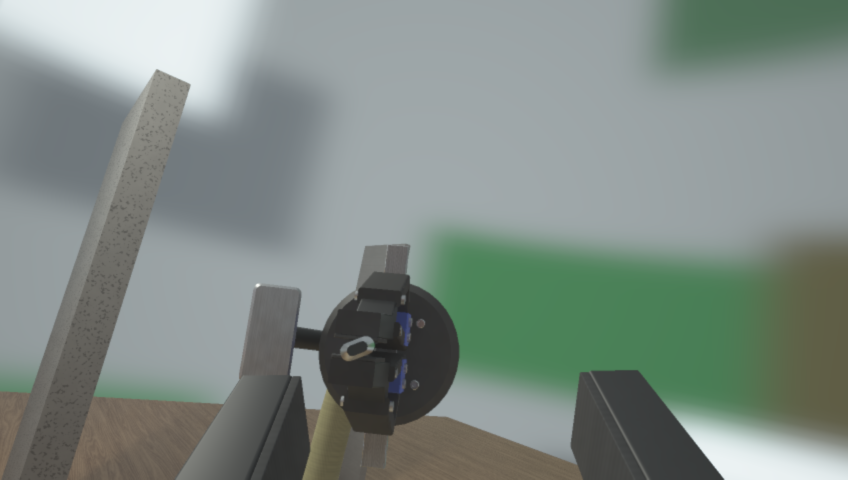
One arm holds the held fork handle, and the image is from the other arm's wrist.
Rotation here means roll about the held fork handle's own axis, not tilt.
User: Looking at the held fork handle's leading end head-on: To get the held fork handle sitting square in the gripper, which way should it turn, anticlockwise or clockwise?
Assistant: clockwise
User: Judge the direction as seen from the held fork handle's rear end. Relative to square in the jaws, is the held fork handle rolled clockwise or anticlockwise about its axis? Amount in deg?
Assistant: clockwise, 27°
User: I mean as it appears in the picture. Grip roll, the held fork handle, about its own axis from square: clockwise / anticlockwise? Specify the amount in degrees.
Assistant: anticlockwise, 27°
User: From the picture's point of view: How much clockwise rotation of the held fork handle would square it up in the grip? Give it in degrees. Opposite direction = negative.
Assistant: +27
